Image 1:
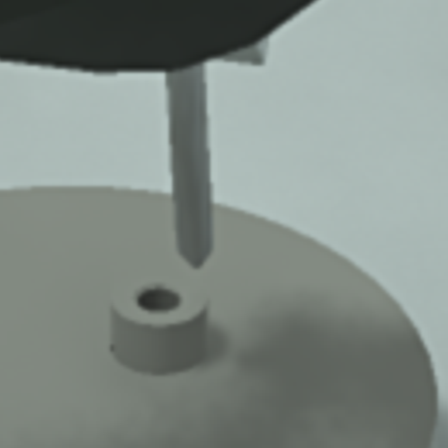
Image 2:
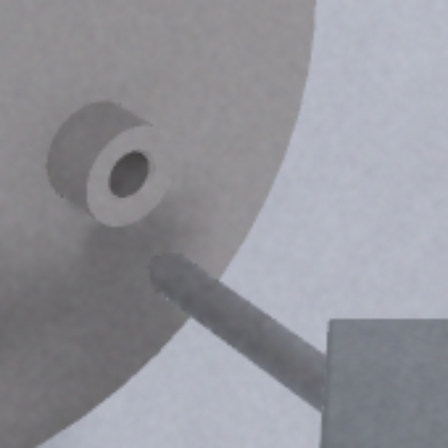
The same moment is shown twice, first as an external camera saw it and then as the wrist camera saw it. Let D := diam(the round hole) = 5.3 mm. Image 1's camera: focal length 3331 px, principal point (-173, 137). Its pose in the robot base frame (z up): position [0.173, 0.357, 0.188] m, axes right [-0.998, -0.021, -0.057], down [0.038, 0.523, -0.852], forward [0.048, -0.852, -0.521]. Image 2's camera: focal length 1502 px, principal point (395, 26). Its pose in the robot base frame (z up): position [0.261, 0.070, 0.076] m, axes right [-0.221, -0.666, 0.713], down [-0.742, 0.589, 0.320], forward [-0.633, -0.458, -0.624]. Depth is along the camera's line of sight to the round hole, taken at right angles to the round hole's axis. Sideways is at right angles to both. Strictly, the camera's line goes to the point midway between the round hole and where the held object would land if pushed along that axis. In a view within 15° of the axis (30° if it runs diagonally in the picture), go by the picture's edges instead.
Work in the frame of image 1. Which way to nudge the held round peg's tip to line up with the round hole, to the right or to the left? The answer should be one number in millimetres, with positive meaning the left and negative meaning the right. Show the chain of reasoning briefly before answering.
Tip at (196, 265), round hole at (159, 297)
Gap along the axis ≈ 7.8 mm
Pushed straight in, it lands at (196, 320)
Its miss has a component of 37.0 px to the right
Scale that way ≈ 8.4 px/mm
Offset = 37.0 / 8.4 = 4.4 mm
Final answer: 4.4

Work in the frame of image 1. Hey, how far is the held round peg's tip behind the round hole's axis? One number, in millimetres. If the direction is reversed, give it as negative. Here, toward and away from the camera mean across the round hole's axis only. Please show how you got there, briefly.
Image 1: tip at (196, 265), round hole at (159, 297)
Image 2: tip at (154, 262), round hole at (131, 176)
Let g be the gap along the axis, d the offset away from image 1's camera, and s the offset to the right in image 1
s ≈ 4.4 mm
In image 1 it looks 3.8 mm out along the axis: 0.83 g + 0.56 d = 3.8
In image 2 it looks 6.2 mm across the axis (down is positive): -0.89 d + 0.45 s = 6.2
Solving: g = 7.8 mm, d = -4.7 mm
Final answer: -4.7

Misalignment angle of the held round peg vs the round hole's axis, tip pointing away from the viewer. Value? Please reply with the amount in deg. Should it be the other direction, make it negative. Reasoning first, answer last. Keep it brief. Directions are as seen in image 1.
If it were straight, the held round peg would be seen about 56° from end-on
It's seen about 54° from end-on
Its back end leans 56 - 54 = 2° toward the viewer, so its tip points away from the viewer
Final answer: 2

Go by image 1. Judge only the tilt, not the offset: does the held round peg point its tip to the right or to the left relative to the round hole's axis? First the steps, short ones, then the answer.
Tip at (196, 265)
20 mm back along its center line: (188, 124)
If it were straight, that would be at (196, 120)
The difference has a component of 8.0 px to the left
At about 8.77 px/mm, that's 8.0 / 8.77 = 0.9 mm
Its back end leans asin(0.9 / 20) = 3° that way, so its tip points to the right
Final answer: right
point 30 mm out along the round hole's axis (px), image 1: (157, 83)
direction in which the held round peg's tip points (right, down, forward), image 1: [0.11, 0.83, 0.55]
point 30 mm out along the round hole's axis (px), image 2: (322, 297)
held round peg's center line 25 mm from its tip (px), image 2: (307, 372)
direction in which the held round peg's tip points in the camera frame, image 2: [-0.68, -0.31, 0.67]
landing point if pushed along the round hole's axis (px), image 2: (109, 231)
